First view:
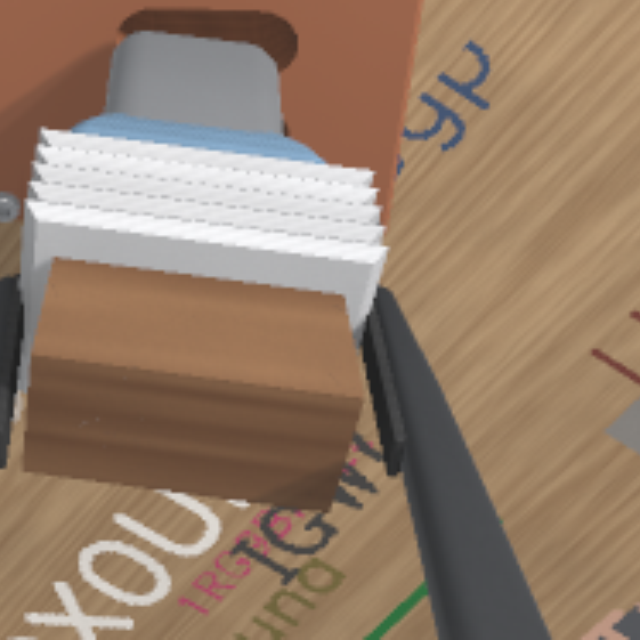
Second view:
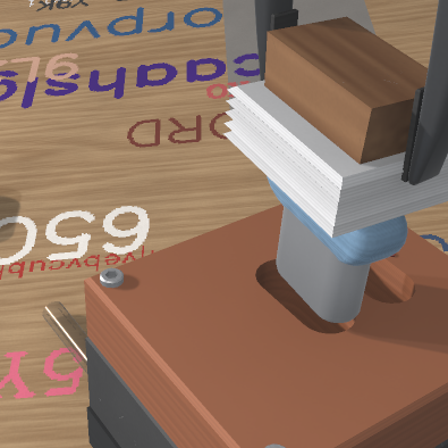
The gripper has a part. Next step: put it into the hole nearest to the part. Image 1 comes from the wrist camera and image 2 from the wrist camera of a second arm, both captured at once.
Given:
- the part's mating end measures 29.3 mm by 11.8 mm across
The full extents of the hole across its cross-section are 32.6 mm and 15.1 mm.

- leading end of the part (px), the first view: (194, 62)
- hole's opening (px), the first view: (206, 43)
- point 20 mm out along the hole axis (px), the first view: (209, 124)
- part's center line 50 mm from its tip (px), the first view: (188, 317)
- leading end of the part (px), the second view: (316, 288)
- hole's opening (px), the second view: (304, 294)
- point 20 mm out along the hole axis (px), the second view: (312, 233)
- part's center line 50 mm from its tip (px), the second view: (346, 121)
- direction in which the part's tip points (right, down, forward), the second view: [-0.06, 0.80, 0.59]
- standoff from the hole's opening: 3 mm
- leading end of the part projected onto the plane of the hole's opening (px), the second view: (315, 296)
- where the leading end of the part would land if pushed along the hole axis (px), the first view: (194, 52)

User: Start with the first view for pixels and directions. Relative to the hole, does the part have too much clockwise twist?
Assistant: Yes.

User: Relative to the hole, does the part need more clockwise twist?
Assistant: No.

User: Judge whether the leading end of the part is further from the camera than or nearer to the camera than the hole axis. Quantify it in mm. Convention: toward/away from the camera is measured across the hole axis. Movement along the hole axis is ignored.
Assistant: further, 2 mm

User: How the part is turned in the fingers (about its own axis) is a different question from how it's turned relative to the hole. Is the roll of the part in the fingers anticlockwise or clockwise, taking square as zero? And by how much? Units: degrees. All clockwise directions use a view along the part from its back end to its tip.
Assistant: clockwise, 5 deg

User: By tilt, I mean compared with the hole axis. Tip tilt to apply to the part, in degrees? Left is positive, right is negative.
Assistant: +2°
